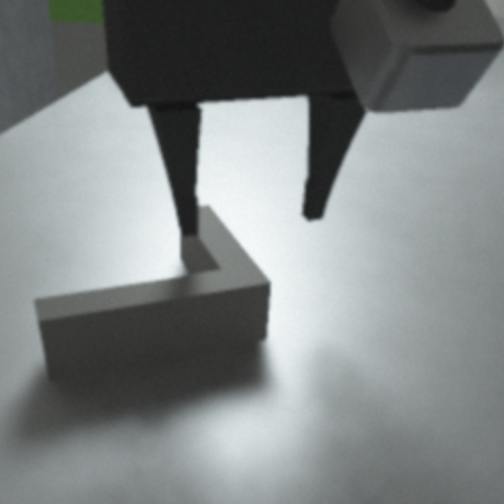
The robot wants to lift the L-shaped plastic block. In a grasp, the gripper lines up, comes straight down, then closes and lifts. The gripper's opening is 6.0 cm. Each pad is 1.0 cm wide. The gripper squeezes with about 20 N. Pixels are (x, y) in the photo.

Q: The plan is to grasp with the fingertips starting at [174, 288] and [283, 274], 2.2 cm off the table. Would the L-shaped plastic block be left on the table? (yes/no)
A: no
